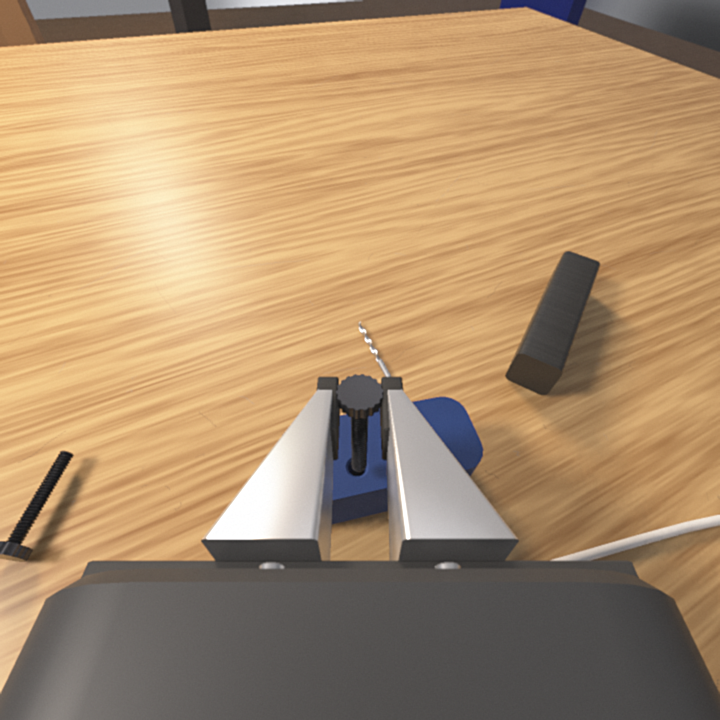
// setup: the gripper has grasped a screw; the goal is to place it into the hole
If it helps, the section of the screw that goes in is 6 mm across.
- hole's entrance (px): (357, 466)
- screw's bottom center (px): (359, 465)
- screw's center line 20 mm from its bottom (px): (359, 435)
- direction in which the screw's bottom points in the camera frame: [-0.01, 0.70, 0.71]
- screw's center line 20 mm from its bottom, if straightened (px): (361, 441)
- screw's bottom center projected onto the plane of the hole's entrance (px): (358, 472)

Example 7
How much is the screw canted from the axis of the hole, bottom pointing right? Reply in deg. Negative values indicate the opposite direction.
2.9

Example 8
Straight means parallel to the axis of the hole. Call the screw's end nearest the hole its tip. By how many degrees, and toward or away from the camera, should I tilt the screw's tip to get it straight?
6.1 degrees, away from the camera.

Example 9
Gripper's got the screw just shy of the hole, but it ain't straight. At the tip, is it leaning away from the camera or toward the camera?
Toward

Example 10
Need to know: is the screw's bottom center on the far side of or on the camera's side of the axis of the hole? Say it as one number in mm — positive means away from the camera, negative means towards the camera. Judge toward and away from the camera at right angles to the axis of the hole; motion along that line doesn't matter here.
-2.5
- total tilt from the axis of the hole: 6.8 degrees
